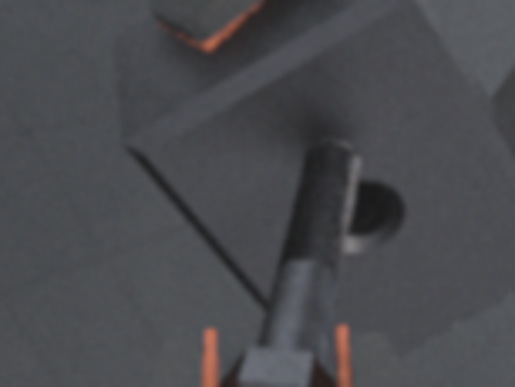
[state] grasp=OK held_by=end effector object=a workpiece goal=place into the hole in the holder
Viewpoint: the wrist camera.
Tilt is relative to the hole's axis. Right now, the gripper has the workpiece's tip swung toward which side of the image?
Right
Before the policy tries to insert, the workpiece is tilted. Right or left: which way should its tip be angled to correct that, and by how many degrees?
Left, 18 degrees
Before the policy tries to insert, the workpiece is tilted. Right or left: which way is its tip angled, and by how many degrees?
Right, 18 degrees
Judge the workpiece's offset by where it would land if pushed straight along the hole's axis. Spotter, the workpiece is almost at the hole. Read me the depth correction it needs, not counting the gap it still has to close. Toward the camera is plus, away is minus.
-9.4 mm
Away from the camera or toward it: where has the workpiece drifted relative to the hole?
Toward it
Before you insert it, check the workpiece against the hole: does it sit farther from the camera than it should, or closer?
Closer
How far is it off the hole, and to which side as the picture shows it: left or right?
1.1 mm to the left
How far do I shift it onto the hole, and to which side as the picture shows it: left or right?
1.1 mm to the right
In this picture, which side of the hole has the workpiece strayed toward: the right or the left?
It has strayed toward the left.
